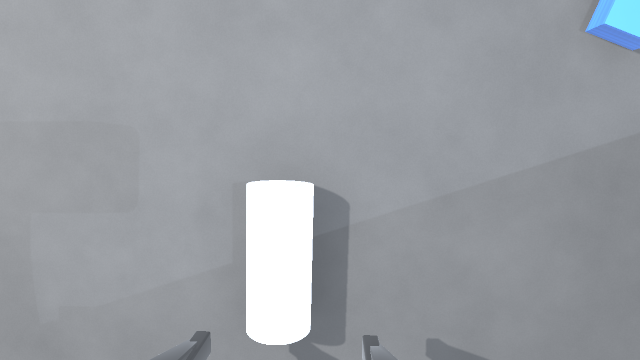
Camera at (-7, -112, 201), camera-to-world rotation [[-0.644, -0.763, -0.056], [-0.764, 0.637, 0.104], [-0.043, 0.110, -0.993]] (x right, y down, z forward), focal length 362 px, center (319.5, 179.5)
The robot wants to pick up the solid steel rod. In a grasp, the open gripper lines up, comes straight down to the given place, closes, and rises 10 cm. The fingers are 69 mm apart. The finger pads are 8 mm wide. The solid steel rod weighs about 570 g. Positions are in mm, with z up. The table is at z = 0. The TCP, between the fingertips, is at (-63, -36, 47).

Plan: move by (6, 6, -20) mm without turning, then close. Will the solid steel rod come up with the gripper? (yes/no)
no

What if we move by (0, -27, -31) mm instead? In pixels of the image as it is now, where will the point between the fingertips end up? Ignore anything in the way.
(332, 280)

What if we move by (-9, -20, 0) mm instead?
(332, 333)
